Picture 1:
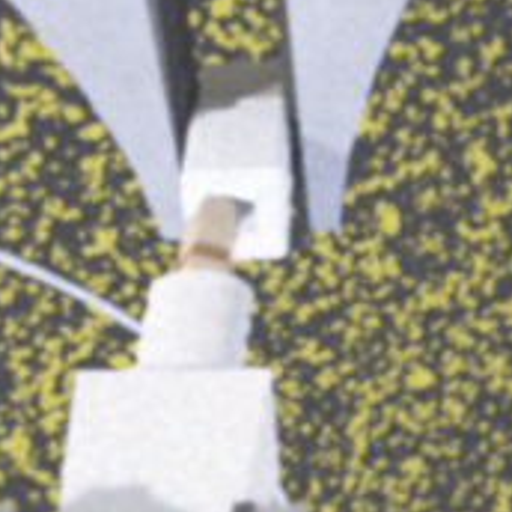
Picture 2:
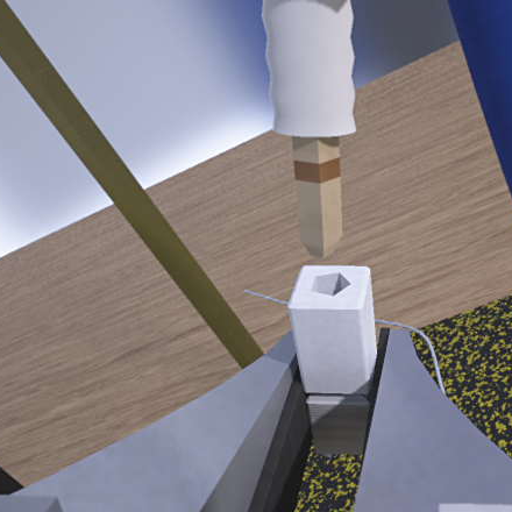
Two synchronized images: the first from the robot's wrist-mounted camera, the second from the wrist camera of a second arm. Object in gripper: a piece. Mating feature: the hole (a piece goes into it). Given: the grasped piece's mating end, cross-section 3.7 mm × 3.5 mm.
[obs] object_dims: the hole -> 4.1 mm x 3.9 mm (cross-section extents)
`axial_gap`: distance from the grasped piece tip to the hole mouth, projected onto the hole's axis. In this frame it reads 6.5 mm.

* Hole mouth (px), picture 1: (234, 217)
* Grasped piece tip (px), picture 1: (216, 204)
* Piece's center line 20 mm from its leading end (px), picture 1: (186, 387)
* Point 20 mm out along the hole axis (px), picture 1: (219, 359)
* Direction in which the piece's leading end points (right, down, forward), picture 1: [0.09, -0.65, 0.76]
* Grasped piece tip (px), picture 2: (321, 253)
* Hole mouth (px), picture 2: (330, 283)
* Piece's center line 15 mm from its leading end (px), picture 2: (311, 76)
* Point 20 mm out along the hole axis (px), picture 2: (303, 84)
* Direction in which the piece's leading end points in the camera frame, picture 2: [-0.01, 0.86, 0.50]
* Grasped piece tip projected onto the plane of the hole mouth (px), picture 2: (329, 310)
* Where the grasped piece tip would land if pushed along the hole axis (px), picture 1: (222, 164)

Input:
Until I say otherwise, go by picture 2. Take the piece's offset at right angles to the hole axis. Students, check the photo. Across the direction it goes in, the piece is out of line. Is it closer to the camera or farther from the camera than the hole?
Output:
Closer

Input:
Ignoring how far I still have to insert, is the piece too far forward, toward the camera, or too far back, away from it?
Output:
It's too far forward.

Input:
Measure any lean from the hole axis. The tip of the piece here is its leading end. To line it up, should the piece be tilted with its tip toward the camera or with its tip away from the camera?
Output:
Tilt it 6° with its tip away from the camera.

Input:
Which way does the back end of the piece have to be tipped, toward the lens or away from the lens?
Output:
Toward the lens

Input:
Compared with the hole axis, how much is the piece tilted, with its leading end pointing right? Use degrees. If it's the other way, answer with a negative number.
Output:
-4

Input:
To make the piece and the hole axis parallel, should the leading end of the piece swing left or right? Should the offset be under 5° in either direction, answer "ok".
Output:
ok
